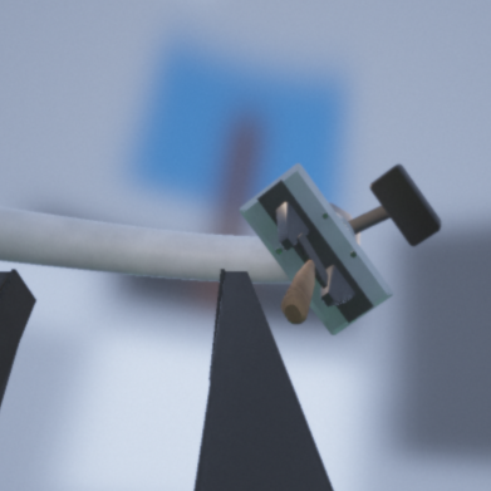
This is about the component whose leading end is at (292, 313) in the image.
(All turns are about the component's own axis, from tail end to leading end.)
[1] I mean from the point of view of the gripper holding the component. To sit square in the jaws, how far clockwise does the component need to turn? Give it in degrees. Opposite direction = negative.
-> 5.9
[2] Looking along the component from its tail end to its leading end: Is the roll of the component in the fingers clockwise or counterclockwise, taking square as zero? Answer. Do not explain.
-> counterclockwise
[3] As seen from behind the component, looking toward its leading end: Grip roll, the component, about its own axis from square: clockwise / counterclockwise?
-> counterclockwise
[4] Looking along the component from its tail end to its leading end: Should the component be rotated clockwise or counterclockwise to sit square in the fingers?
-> clockwise
